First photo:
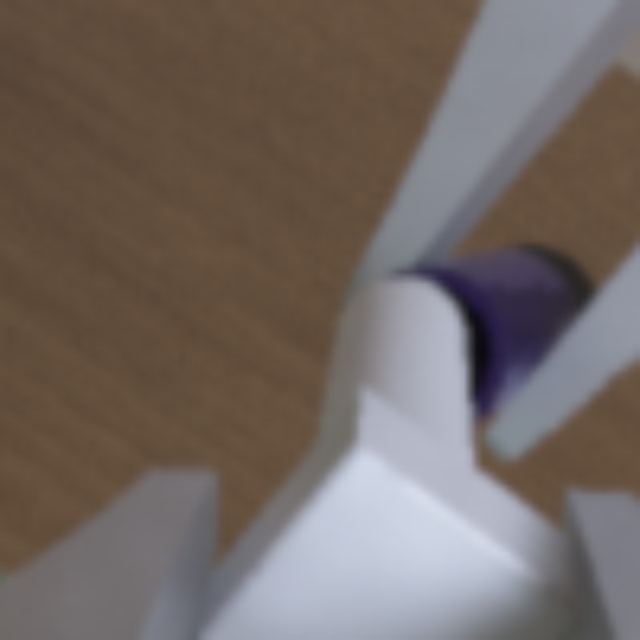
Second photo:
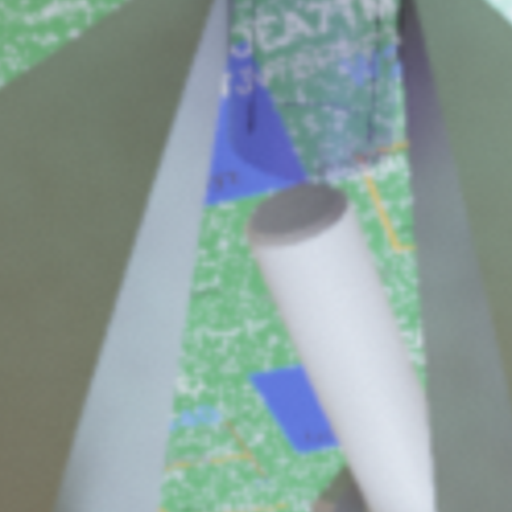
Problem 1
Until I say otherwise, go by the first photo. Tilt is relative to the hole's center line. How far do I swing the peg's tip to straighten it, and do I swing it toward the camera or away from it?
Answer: 14°, toward the camera
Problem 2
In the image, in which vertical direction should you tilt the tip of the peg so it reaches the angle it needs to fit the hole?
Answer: Down
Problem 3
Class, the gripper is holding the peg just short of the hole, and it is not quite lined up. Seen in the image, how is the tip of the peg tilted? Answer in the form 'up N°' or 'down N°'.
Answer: up 15°
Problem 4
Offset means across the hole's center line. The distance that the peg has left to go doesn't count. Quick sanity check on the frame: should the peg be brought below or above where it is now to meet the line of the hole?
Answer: Below
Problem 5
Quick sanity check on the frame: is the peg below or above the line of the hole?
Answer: Above
